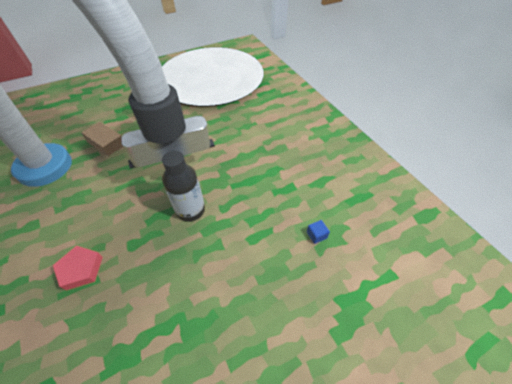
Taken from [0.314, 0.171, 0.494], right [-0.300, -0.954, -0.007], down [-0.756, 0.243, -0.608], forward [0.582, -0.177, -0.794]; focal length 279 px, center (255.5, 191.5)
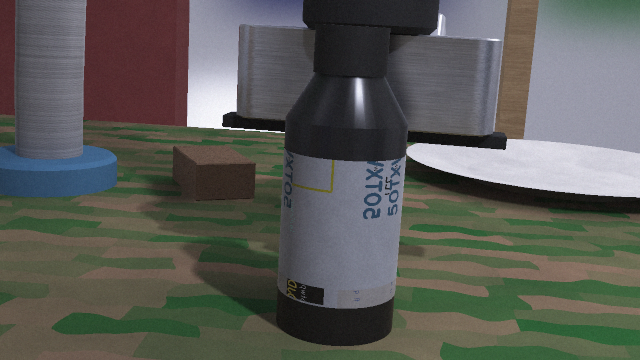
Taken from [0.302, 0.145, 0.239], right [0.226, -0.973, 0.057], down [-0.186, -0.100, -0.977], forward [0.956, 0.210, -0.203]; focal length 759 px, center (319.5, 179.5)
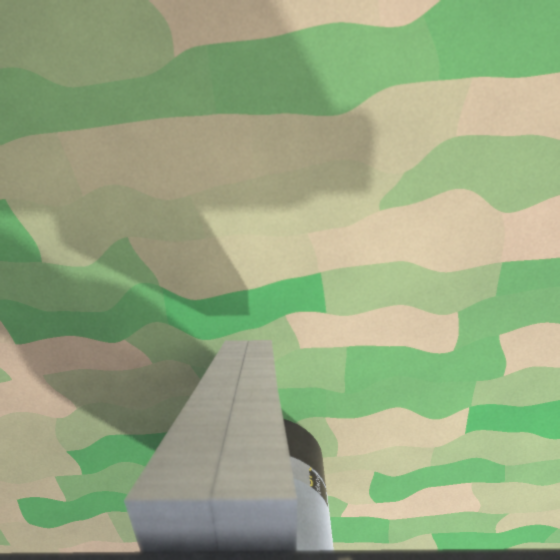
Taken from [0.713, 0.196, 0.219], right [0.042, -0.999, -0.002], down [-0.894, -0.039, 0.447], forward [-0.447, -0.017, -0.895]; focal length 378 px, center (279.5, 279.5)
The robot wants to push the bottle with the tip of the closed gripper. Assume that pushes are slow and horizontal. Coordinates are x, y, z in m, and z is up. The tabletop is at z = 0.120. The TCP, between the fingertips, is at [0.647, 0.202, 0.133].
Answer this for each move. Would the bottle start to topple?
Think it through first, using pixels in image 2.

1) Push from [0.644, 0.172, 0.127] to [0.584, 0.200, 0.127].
Center of mass: [341, 200]
Path: [416, 270] to [330, 307]
The push is 0.007 m up, and the edge of the base is 0.023 m past the center of mass.
Tipping takes table friction over about 3.3, and most tables have less.
Answer: No.
